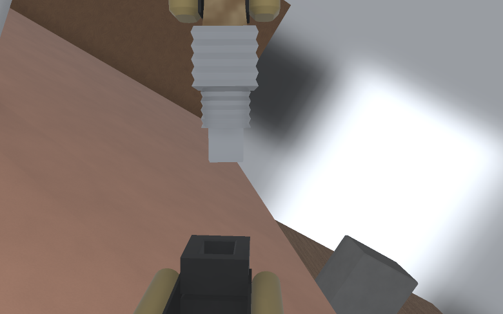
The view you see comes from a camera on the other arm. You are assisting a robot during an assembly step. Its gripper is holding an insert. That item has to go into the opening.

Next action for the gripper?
Roll the insert 3° clockwise, as seen from its tail end. Move the insert 2.4 mm to the left. Then slide it straight in.
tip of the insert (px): (226, 159)
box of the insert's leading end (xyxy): [209, 157, 242, 162]
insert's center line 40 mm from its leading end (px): (225, 25)
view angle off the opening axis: 72°
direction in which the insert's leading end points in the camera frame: [0.01, 0.99, 0.13]
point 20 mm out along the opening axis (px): (218, 184)
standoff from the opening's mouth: 27.7 mm
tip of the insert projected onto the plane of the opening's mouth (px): (225, 246)
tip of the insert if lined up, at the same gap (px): (218, 159)
